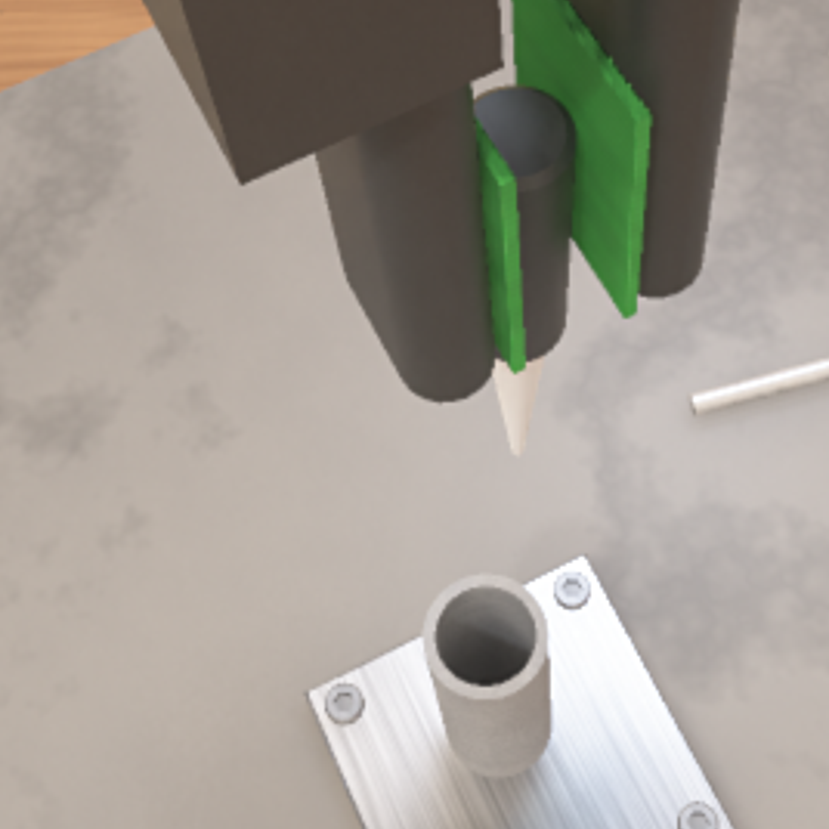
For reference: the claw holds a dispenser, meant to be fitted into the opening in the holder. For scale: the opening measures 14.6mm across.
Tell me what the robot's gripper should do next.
Swing the dispenser's tail end 4° farther from the camera, pivoting on its lower end. Move the dispenser 7 mm left and 24 mm closer to the camera. Then guide it straight in.

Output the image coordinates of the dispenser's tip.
(517, 450)

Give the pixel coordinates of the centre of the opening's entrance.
(485, 635)

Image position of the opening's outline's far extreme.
(481, 586)

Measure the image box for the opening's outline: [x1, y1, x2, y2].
[435, 586, 536, 686]

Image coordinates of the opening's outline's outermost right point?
(536, 630)

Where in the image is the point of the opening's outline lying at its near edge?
(490, 686)

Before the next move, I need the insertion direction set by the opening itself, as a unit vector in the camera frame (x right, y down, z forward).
[0.05, 0.52, 0.85]

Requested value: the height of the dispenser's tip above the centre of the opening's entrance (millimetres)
10 mm

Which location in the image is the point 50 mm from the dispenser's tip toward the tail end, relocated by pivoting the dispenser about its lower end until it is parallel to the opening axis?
(505, 280)

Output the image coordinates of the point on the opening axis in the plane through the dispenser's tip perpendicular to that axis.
(482, 613)

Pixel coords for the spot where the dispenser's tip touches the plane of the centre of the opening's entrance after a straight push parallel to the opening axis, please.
(519, 476)
